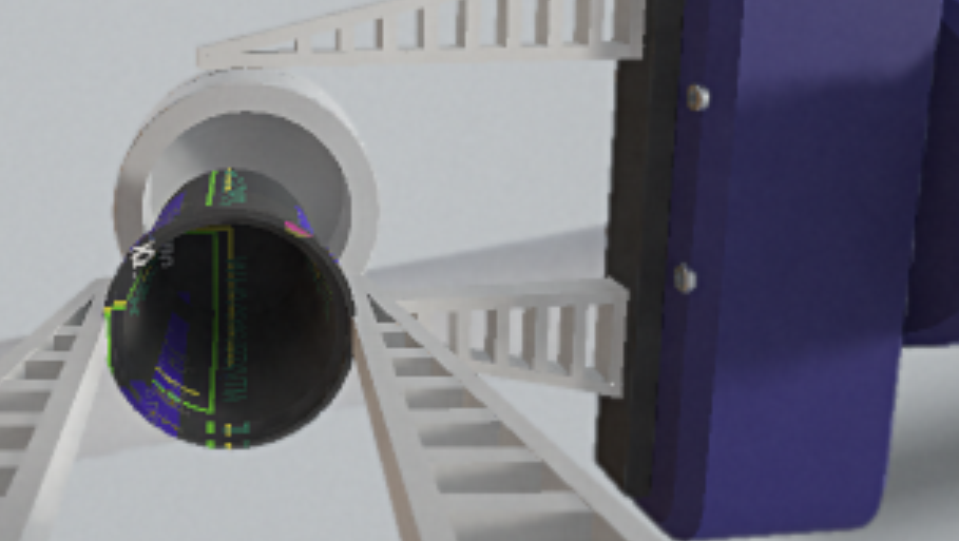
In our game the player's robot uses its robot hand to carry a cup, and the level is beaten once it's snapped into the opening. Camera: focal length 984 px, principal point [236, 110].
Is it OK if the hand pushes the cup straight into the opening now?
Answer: Yes. It's lined up and straight, so guide it straight in.
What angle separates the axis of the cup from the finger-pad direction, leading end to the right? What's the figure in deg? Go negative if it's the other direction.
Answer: 0
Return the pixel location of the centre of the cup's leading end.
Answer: [232, 246]
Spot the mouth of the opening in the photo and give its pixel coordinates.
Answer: [246, 214]
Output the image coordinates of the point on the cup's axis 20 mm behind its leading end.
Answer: [231, 291]
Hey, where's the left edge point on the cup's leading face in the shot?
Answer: [153, 244]
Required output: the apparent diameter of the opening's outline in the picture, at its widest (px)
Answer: 209
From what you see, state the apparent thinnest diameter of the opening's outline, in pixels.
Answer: 201
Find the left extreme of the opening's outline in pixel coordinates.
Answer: [142, 212]
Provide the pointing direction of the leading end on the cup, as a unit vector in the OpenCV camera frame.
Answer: [0.01, -0.18, 0.98]
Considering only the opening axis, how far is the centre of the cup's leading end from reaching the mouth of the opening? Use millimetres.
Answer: 11.0 mm
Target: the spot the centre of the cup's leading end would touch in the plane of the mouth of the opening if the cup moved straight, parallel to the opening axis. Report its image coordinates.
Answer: [233, 225]
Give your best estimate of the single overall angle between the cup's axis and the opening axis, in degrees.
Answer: 0
